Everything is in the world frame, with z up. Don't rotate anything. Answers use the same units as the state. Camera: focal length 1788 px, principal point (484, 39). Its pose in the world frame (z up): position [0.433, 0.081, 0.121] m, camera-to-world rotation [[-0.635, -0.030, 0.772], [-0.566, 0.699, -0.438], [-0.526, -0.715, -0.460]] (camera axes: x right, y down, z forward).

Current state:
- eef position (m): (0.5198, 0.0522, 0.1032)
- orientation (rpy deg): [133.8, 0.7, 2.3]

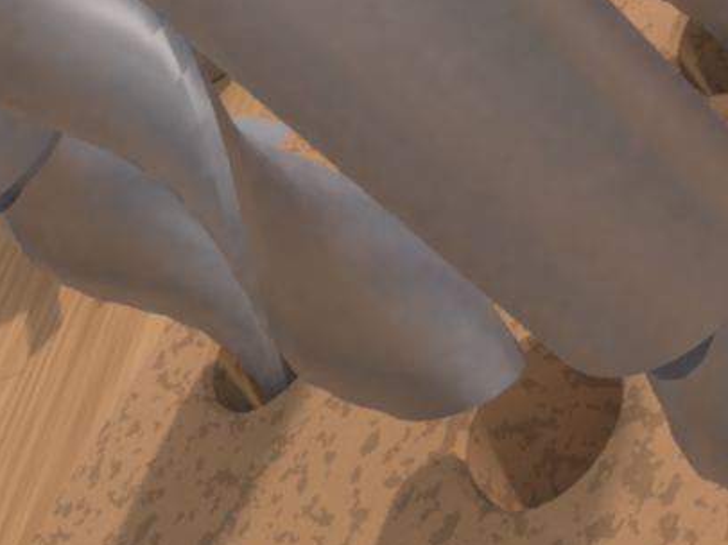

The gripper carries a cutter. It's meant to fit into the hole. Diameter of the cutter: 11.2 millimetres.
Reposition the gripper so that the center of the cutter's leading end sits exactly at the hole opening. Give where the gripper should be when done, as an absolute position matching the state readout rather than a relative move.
(0.5164, 0.0509, 0.0994)
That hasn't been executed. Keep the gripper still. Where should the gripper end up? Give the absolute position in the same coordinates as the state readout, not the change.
(0.5198, 0.0522, 0.1032)
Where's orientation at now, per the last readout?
[133.8, 0.7, 2.3]
